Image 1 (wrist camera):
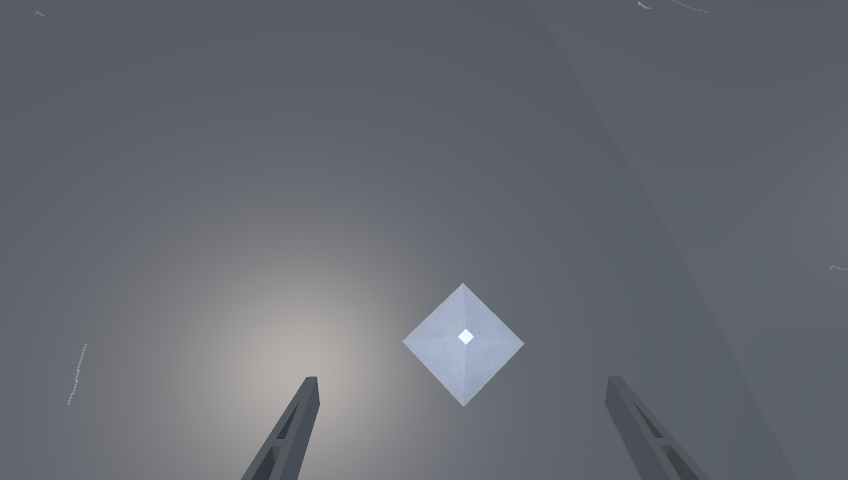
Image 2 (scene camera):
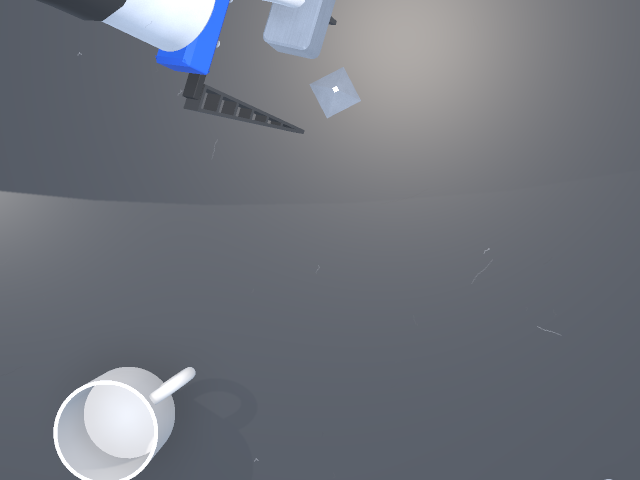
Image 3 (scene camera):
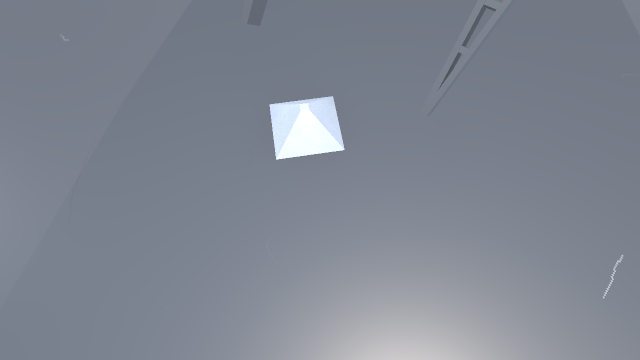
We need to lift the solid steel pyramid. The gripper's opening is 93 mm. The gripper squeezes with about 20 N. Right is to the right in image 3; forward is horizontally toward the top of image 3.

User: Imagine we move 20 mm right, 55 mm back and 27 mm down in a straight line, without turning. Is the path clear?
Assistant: No
